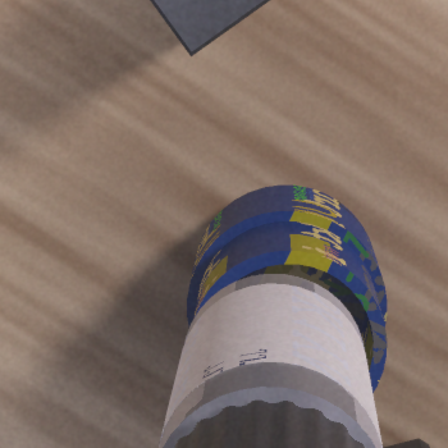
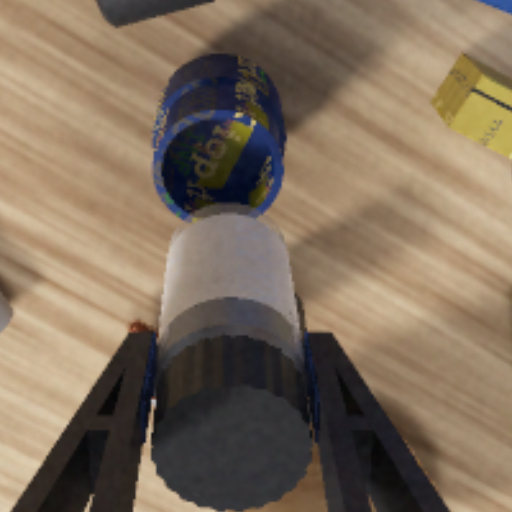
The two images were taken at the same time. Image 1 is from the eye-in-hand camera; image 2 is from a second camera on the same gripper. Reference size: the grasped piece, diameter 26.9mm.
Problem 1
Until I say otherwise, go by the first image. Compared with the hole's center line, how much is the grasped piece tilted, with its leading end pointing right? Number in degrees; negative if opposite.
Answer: +1
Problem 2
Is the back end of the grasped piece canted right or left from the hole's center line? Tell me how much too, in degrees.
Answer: Left, 1°
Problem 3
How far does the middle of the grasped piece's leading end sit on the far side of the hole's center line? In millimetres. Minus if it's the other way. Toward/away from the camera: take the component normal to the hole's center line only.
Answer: -8
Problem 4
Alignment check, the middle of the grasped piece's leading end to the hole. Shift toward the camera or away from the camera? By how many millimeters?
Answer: Away, 8 mm
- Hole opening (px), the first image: [288, 346]
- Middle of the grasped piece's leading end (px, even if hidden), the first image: [273, 357]
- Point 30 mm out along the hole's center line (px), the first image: [291, 417]
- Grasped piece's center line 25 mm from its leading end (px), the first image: [271, 426]
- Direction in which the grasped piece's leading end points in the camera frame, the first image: [0.01, -0.14, 0.99]
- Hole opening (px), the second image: [218, 171]
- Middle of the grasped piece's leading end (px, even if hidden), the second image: [227, 251]
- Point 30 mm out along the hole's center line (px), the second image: [215, 229]
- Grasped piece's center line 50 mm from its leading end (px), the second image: [231, 407]
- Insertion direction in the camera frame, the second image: [0.00, -0.34, 0.94]
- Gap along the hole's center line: 26 mm
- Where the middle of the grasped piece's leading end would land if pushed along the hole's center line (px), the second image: [228, 198]
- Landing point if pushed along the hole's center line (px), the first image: [273, 302]
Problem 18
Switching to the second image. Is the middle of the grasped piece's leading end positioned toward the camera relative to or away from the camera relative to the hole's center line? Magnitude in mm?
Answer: Away, 8 mm
